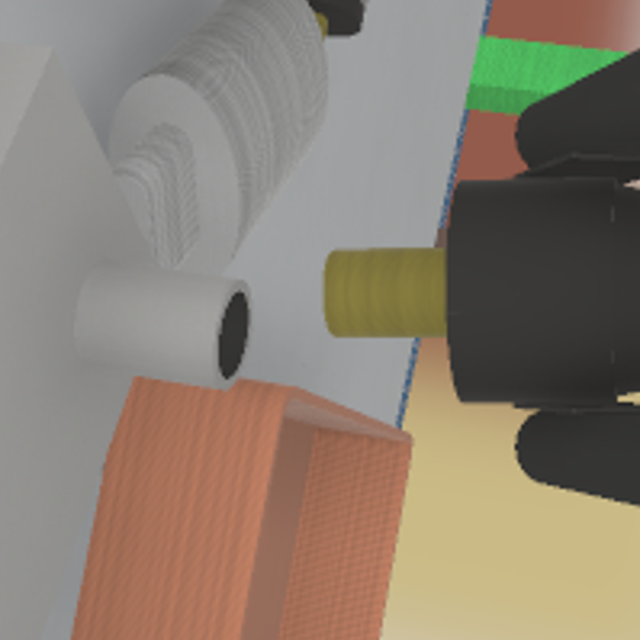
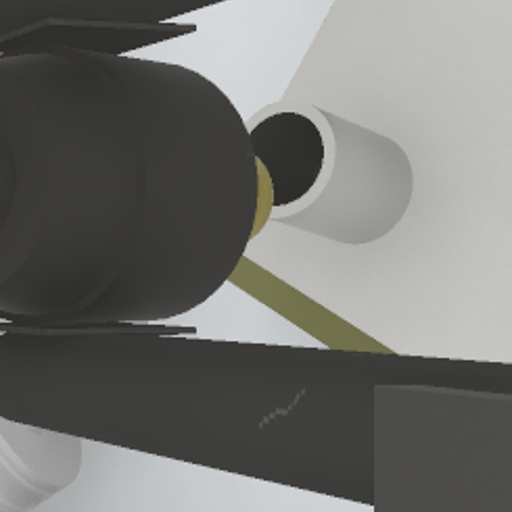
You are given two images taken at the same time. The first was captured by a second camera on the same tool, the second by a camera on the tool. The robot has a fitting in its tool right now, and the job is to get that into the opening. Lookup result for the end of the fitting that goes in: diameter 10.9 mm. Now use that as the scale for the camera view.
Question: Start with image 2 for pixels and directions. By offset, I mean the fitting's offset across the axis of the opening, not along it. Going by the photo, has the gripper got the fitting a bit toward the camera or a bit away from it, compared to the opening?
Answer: A bit toward the camera, 4 mm.
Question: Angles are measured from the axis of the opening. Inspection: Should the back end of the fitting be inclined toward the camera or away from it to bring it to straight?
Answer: The back end should be inclined 4° away from the camera.
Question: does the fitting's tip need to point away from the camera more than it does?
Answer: no
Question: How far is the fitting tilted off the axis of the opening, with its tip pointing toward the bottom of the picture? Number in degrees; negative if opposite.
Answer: -8
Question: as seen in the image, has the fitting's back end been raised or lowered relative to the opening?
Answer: it's been lowered.
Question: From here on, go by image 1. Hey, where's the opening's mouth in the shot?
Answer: (233, 335)
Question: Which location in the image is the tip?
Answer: (333, 293)
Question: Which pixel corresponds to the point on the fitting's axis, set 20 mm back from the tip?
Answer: (495, 292)
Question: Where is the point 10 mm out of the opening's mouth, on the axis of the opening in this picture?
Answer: (309, 347)
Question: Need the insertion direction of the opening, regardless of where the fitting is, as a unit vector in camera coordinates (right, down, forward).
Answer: [-0.97, -0.15, 0.17]
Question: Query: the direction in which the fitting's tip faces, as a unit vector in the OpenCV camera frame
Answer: [-0.98, 0.00, 0.18]
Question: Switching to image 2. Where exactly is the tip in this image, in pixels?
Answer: (232, 197)
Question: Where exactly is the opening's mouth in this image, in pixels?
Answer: (280, 158)
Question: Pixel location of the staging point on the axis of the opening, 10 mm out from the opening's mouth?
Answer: (232, 140)
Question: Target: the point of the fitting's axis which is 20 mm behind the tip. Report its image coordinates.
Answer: (121, 190)
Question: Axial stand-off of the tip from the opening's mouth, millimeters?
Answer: 13 mm
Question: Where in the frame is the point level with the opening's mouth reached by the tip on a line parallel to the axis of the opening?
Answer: (293, 217)
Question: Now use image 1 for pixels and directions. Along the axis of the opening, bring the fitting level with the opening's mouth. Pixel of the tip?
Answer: (236, 279)
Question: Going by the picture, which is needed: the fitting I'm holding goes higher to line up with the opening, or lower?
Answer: lower
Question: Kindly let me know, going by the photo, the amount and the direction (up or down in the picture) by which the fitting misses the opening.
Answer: Up, 7 mm
